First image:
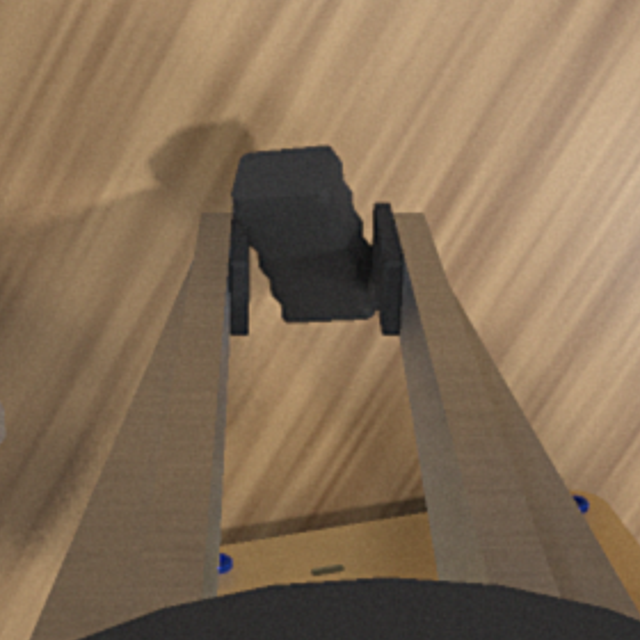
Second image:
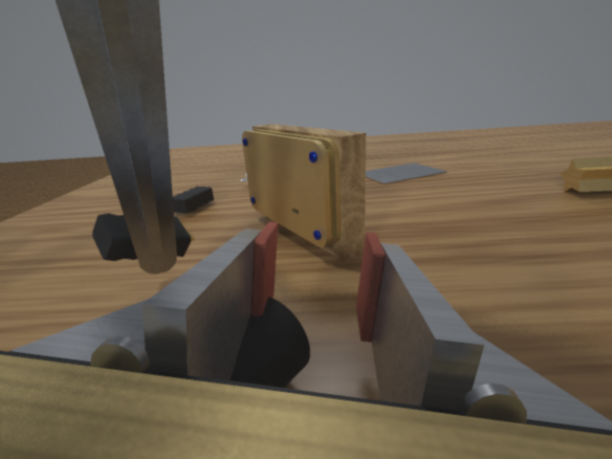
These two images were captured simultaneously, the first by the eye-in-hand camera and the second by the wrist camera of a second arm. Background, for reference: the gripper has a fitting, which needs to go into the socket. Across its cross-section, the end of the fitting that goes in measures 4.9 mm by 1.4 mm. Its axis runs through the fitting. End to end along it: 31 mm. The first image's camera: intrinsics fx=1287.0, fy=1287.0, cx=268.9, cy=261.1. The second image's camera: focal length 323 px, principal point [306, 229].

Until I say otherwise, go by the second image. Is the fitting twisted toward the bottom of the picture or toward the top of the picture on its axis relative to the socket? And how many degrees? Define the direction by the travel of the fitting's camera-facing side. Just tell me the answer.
down, 24°
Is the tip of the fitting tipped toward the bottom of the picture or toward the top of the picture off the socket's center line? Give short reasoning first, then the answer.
Tip at [191, 236]
30 mm back along its center line: [104, 236]
If it were straight, that would be at [101, 261]
The difference has a component of 21.6 px toward the top of the picture
At about 3.16 px/mm, that's 21.6 / 3.16 = 6.8 mm
Its rear end leans asin(6.8 / 30) = 13° that way, so its tip points toward the bottom of the picture
Answer: down
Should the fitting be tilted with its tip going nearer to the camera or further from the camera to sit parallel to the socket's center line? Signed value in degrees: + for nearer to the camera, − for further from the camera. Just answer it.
+24
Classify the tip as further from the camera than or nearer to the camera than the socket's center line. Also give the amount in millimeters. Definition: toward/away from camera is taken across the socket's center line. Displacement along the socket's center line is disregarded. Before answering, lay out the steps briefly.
The second image: tip at [191, 236], socket at [295, 211]
The first image: tip at [340, 317], socket at [327, 570]
Let g be the gap along the axis, d the offset away from the second image's camera, and s the offset downward in the second image
s ≈ -1.5 mm
In the second image it looks 40.5 mm out along the axis: 0.88 g + 0.48 d = 40.5
In the first image it looks 4.4 mm across the axis (right is positive): 0.85 d - 0.53 s = 4.4
Solving: g = 43.7 mm, d = 4.2 mm
Answer: further, 4.2 mm
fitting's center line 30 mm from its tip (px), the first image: [283, 176]
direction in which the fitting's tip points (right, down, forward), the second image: [0.60, 0.01, 0.80]
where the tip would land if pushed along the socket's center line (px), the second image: [290, 209]
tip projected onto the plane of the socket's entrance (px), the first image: [354, 564]
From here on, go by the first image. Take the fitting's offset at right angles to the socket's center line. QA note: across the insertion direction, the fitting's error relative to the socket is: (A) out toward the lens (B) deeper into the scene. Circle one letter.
B
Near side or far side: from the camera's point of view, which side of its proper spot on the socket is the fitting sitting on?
Far side
